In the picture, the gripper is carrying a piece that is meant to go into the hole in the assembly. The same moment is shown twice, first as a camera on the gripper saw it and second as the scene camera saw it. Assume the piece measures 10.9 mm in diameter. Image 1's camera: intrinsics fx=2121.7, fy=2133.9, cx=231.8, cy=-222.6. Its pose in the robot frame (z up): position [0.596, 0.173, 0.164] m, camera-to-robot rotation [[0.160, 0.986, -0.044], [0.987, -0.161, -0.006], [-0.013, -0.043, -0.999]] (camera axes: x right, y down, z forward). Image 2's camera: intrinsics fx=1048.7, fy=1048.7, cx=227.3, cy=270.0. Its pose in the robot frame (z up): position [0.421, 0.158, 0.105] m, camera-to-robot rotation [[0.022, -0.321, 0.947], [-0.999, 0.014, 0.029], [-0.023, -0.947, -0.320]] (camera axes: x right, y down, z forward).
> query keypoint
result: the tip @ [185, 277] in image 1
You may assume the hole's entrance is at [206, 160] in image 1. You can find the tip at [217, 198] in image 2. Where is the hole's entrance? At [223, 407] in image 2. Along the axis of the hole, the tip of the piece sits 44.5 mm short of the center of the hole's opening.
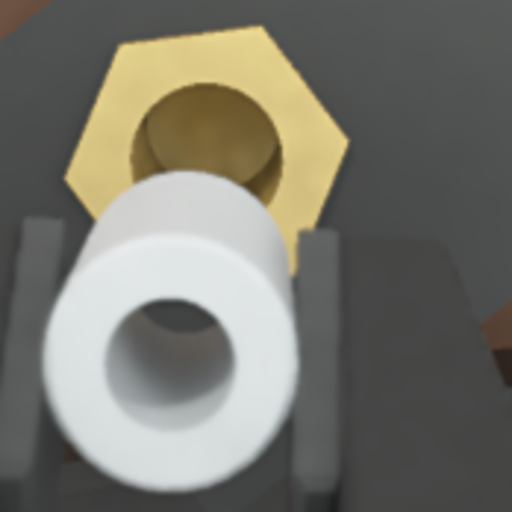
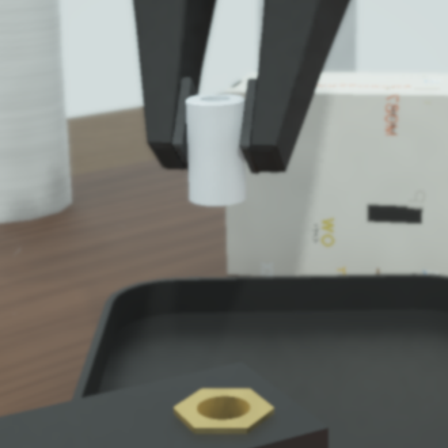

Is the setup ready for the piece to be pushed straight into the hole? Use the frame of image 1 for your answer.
Yes. It's lined up and straight, so push it straight in.
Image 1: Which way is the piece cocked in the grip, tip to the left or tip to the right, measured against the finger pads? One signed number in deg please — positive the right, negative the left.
0
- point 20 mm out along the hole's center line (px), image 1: [198, 203]
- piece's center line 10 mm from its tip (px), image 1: [178, 318]
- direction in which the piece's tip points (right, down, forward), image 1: [0.01, 0.04, 1.00]
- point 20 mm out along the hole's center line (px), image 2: [221, 317]
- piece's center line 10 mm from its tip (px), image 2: [216, 147]
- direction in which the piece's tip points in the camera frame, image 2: [0.02, 0.95, 0.32]
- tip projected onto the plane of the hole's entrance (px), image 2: [223, 407]
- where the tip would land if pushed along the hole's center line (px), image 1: [207, 160]
